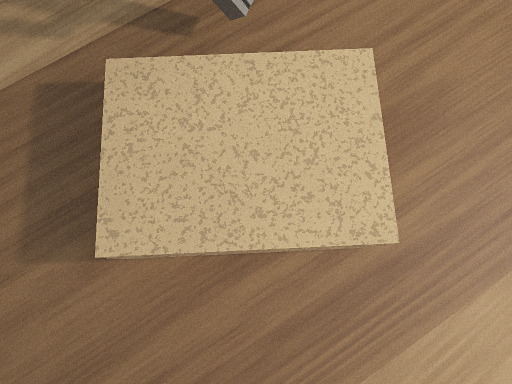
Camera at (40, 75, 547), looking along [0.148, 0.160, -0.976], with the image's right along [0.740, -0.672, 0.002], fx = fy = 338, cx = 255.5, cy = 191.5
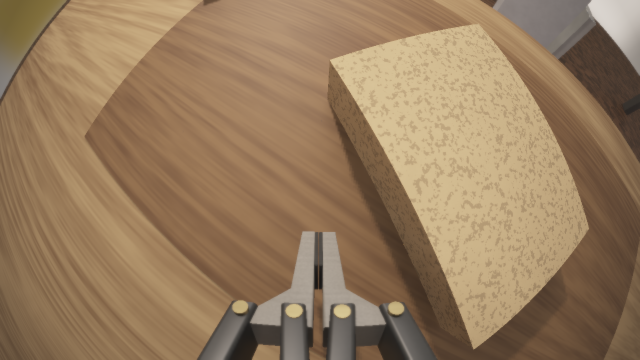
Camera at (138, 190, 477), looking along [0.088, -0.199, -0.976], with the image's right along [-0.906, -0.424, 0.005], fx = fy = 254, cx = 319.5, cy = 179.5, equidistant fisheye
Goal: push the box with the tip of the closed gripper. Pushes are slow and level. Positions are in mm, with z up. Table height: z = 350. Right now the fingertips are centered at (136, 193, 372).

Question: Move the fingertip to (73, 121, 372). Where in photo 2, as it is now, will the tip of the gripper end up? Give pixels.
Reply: (489, 158)

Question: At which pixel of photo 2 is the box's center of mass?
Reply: (478, 163)

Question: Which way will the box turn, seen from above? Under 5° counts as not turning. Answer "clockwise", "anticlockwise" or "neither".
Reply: neither

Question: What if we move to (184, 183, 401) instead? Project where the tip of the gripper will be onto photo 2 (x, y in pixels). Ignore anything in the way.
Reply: (204, 154)
